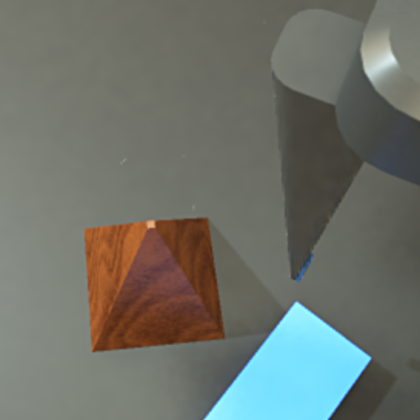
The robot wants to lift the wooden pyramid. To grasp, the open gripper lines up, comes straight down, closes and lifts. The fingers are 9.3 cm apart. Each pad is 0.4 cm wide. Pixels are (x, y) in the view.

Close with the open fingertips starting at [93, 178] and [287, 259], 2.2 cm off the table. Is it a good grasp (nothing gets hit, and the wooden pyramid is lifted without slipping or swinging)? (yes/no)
no
